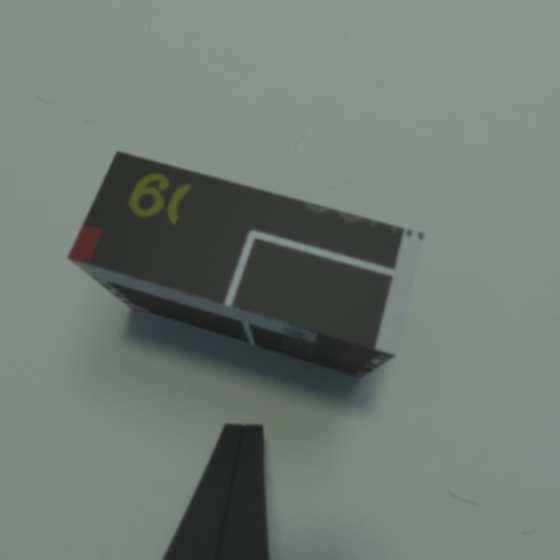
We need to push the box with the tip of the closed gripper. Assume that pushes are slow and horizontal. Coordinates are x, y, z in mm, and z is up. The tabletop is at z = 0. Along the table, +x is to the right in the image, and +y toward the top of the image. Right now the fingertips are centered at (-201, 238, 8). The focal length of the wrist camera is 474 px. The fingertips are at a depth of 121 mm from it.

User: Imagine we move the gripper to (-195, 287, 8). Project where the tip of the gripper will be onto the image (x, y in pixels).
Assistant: (268, 261)

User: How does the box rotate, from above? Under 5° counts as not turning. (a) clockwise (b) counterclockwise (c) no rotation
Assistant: b
